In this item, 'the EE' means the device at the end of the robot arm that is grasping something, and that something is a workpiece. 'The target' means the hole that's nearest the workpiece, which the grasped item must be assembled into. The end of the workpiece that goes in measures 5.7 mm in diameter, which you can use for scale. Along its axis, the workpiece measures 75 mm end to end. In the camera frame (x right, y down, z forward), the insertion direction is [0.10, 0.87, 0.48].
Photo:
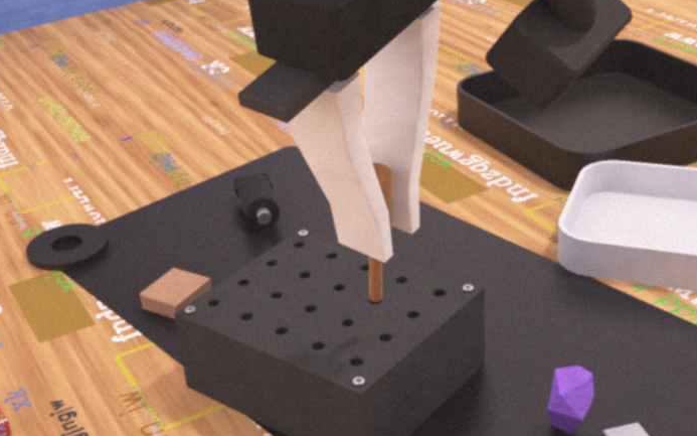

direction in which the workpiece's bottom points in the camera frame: [0.08, 0.70, 0.71]
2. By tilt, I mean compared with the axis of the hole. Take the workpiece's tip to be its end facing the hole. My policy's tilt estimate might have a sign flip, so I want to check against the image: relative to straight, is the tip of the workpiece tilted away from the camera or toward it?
The tip is tilted away from the camera.
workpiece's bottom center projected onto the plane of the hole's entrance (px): [378, 333]
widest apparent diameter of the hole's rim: 13 px
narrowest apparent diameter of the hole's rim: 8 px
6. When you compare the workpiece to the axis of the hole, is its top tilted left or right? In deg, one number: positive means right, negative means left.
2
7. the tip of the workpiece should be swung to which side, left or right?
right
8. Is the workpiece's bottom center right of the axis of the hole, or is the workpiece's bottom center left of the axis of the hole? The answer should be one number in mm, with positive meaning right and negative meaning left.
-3.3
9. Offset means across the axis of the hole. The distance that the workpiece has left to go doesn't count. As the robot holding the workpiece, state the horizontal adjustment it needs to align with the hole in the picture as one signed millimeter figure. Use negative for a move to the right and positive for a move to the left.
-3.3 mm
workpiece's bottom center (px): [375, 297]
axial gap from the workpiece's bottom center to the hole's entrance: 19.5 mm
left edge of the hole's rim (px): [379, 337]
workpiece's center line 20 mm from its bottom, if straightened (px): [373, 258]
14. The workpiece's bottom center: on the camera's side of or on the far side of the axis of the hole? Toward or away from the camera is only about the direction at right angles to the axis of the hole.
far side
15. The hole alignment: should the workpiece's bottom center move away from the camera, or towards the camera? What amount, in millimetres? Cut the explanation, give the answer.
towards, 2.8 mm
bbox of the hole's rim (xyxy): [379, 333, 392, 340]
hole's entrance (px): [385, 336]
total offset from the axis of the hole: 4.3 mm
